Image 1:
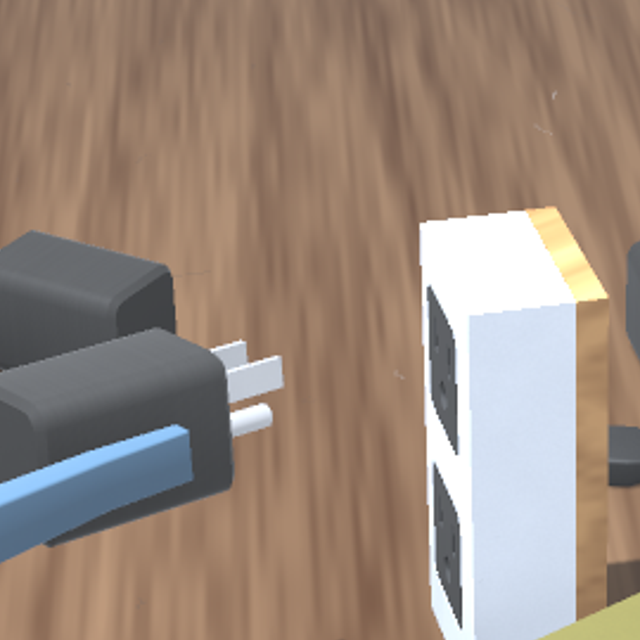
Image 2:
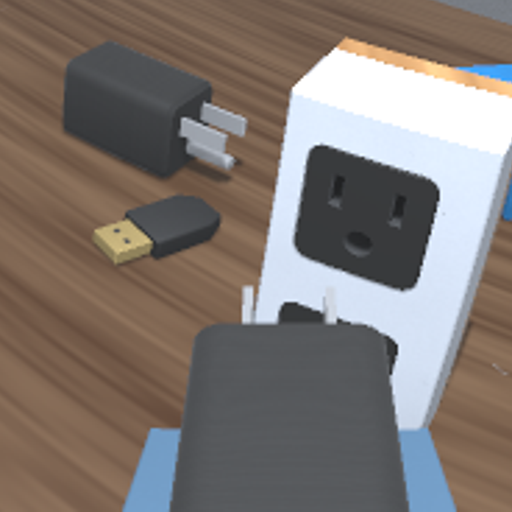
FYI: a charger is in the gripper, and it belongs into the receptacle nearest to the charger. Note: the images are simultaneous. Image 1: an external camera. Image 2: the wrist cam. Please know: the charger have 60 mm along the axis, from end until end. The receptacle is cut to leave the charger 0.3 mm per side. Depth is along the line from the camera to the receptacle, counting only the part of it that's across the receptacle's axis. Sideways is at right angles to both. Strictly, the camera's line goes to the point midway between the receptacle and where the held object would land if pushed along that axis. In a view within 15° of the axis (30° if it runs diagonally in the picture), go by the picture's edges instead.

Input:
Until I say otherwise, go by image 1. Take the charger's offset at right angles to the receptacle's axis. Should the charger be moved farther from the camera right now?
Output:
Yes
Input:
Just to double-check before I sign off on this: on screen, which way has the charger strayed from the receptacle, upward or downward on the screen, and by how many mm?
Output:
Upward, 1 mm
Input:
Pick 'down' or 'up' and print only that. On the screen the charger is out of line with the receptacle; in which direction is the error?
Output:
up
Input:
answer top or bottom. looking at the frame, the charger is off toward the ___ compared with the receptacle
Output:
top
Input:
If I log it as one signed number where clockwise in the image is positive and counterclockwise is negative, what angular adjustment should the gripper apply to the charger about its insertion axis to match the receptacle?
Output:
8°
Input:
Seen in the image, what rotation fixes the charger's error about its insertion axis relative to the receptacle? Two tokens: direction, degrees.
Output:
clockwise 8
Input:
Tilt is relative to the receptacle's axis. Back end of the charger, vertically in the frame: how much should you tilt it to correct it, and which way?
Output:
8°, up
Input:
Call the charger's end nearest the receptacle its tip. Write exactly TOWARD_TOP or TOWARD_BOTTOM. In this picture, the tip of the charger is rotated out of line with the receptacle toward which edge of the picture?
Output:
TOWARD_TOP
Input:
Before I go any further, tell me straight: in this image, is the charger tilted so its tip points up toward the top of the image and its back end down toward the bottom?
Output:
Yes
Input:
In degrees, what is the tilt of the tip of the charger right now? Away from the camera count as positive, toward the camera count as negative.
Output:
+23°
